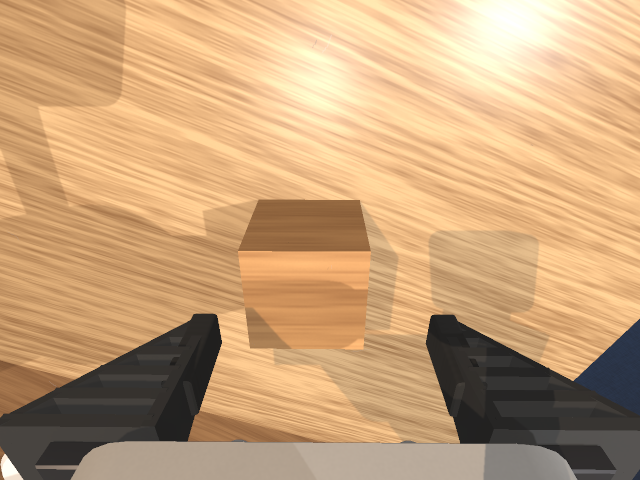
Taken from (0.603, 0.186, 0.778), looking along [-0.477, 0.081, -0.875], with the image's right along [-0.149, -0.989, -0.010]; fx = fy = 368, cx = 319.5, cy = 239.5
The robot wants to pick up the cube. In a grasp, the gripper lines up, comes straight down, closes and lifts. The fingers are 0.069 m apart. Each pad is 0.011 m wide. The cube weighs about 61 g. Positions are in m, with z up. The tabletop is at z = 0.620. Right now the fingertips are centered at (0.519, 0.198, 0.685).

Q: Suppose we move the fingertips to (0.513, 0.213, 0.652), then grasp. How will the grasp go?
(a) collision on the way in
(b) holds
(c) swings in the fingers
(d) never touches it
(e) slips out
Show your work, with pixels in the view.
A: Open fingertips: (208, 288) and (372, 288)
Their height above the table: 0.032 m
Way in: clear.
The fingers overlap it by 0.014 m from their tips.
Width at the pads: 0.045 m
Once gripped, the pads press on it head-on.
Weight: about 61 g
Center of mass: (307, 270), 0.003 m horizontally from the middle of where it's gripped
The pads can hold that.
Answer: b

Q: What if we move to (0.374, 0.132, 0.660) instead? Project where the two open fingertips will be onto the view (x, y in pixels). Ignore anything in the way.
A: (416, 478) and (538, 479)

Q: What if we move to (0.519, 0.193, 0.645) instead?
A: (254, 262) and (416, 263)

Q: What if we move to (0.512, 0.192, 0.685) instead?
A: (241, 341) and (444, 342)

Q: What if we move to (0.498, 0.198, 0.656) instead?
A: (250, 317) and (411, 318)

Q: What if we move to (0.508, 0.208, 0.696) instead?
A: (190, 381) and (404, 382)

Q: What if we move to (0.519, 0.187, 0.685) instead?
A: (251, 325) and (461, 326)

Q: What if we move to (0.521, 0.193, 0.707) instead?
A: (215, 375) and (465, 376)
